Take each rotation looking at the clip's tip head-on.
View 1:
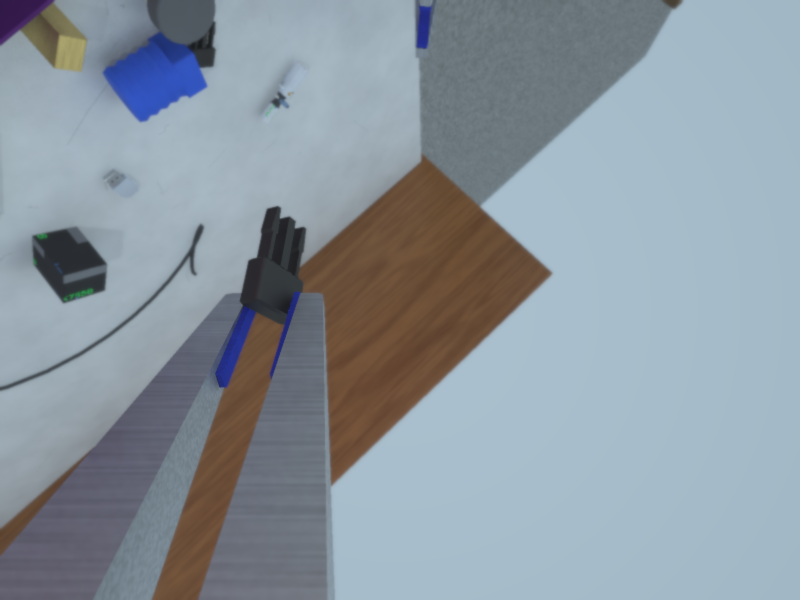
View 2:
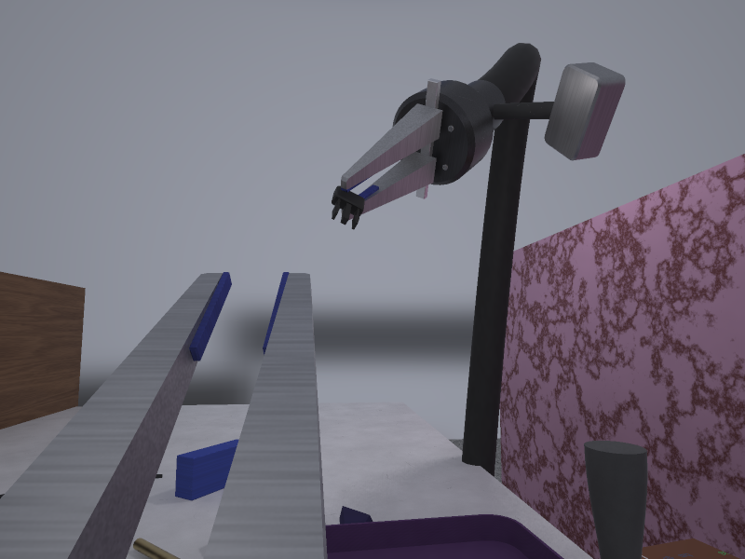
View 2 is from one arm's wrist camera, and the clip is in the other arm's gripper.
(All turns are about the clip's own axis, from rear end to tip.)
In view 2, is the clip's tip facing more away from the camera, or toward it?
toward

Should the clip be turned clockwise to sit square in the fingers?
no
